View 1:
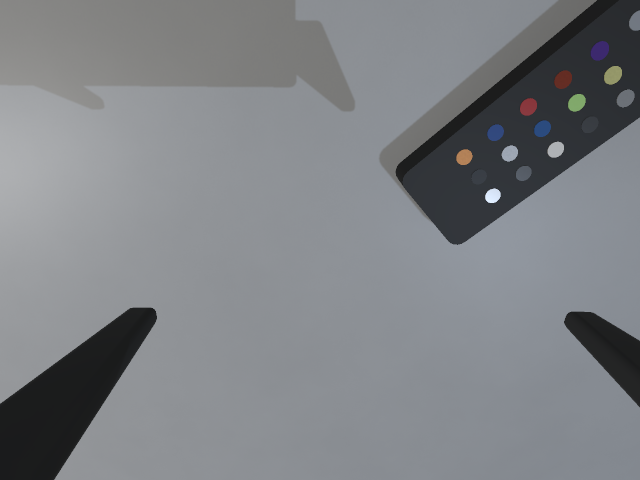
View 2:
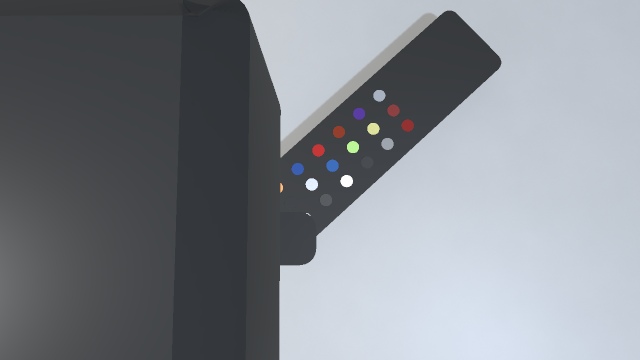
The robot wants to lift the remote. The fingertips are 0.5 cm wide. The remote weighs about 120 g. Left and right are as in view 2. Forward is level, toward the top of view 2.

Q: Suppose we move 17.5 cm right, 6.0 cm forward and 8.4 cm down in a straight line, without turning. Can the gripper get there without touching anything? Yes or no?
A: Yes
